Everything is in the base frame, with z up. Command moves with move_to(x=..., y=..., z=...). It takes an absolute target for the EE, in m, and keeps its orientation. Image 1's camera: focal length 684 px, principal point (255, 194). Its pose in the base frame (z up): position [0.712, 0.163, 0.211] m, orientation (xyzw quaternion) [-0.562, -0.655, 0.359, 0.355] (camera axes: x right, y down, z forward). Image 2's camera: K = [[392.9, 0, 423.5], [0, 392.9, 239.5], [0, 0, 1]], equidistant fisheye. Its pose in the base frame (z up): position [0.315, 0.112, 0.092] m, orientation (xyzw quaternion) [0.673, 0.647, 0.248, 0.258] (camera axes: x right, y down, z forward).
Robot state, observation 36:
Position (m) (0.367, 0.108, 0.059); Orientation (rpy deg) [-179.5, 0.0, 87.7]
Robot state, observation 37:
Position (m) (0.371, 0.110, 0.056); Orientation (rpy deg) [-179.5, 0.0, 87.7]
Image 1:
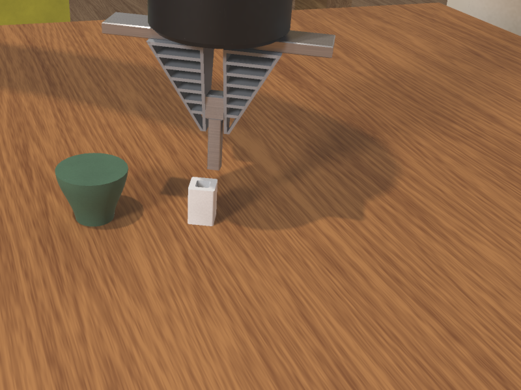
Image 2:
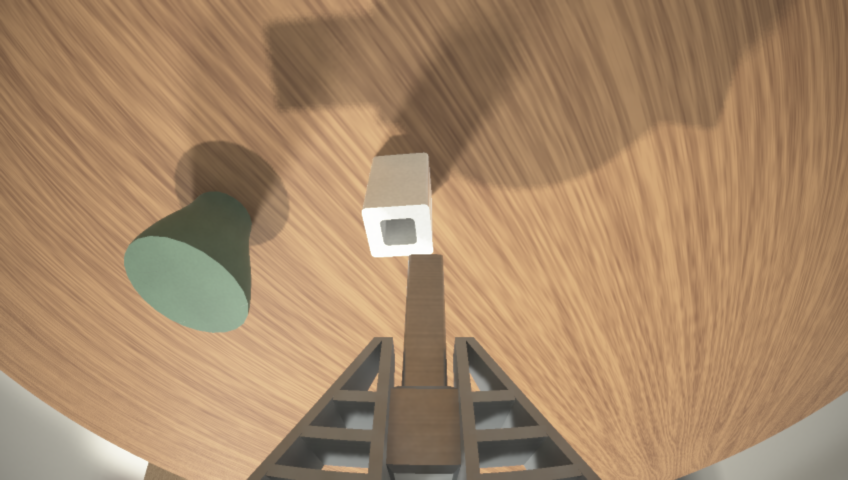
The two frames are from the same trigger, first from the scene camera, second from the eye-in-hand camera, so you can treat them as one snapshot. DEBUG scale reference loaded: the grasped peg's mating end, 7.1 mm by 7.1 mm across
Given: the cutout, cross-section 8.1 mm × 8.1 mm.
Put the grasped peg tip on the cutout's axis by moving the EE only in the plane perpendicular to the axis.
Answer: move_to(x=0.371, y=0.104, z=0.056)
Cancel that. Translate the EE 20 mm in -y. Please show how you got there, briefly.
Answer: Now at (0.371, 0.110, 0.056)
Move by (0.000, -0.020, 0.000)
x: 0.371 + 0.000 = 0.371
y: 0.110 - 0.020 = 0.090
z: 0.056 + 0.000 = 0.056
So: move_to(x=0.371, y=0.090, z=0.056)
